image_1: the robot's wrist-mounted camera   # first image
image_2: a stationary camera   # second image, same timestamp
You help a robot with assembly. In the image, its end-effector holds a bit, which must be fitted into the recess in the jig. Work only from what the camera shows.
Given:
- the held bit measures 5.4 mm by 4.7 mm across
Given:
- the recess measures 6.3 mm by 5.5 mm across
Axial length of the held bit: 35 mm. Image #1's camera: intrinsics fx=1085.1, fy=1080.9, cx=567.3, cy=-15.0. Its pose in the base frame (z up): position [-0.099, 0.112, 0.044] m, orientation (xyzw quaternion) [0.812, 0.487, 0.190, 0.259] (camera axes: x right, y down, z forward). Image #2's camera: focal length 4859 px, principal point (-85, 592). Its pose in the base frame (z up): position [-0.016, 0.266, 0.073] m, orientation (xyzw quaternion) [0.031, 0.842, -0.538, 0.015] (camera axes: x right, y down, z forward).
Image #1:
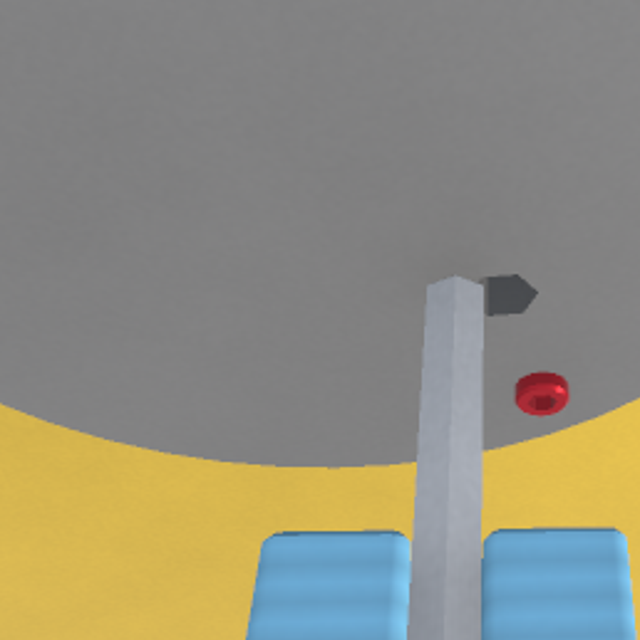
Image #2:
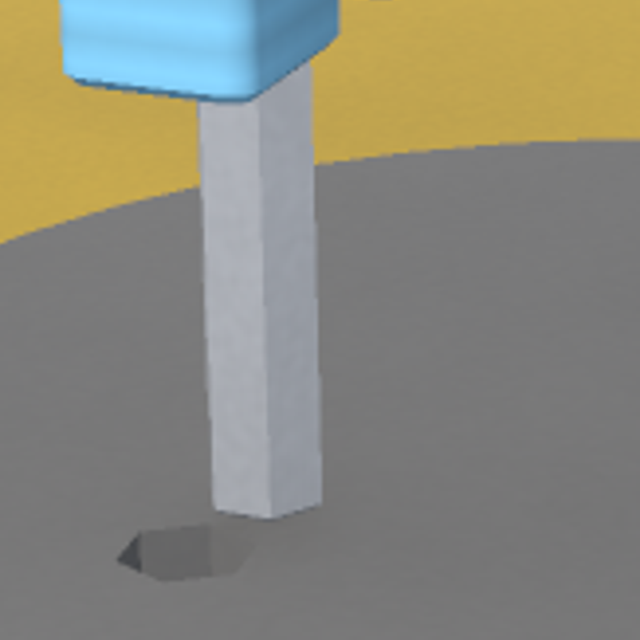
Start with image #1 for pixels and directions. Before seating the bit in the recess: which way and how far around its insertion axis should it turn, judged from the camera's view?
clockwise 22°
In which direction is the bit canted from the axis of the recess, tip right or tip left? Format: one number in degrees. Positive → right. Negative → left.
0
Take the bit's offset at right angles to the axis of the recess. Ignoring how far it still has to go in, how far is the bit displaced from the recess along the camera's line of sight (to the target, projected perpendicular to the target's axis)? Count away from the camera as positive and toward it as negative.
-2.0 mm
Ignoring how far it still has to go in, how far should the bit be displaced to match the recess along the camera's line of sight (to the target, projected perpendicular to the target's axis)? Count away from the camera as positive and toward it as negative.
+2.0 mm
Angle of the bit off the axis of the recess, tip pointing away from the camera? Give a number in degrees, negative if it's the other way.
0
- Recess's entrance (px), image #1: (502, 295)
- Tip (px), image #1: (455, 292)
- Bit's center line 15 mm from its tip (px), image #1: (449, 461)
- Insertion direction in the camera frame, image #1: [-0.06, -0.61, 0.79]
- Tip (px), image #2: (266, 500)
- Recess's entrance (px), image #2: (186, 552)
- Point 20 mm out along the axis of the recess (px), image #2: (169, 116)
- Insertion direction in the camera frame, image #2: [0.06, 0.91, 0.42]
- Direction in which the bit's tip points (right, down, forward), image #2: [0.06, 0.91, 0.42]
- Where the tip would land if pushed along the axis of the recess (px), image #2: (266, 523)
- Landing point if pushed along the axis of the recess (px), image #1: (455, 281)
